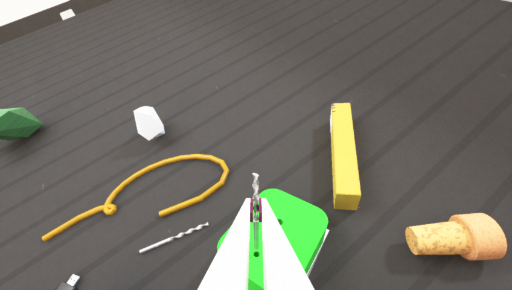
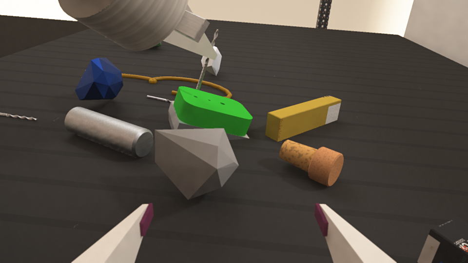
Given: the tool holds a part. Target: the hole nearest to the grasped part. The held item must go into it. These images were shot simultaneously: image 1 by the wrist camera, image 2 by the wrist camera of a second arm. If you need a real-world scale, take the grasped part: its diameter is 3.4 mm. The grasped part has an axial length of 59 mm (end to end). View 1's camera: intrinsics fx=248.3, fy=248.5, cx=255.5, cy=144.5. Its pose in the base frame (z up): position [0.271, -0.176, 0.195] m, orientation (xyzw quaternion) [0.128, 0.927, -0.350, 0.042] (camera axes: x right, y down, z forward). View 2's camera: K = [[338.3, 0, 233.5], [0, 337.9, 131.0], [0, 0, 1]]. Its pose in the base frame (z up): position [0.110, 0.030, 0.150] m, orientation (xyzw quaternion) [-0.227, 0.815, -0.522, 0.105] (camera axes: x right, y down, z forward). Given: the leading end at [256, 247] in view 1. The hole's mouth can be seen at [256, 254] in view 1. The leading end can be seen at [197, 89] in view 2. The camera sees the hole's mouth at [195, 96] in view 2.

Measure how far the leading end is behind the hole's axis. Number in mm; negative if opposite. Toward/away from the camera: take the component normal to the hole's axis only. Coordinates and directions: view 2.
-0.3
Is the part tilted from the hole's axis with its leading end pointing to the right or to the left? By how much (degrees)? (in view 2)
0 degrees
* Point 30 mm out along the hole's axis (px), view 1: [256, 223]
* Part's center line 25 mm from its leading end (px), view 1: [256, 221]
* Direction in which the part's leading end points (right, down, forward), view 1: [0.01, 0.82, 0.57]
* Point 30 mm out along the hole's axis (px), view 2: [205, 67]
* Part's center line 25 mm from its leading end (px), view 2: [205, 64]
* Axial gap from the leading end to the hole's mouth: 7.7 mm
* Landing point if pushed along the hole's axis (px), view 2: [195, 96]
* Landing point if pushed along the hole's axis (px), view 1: [256, 254]
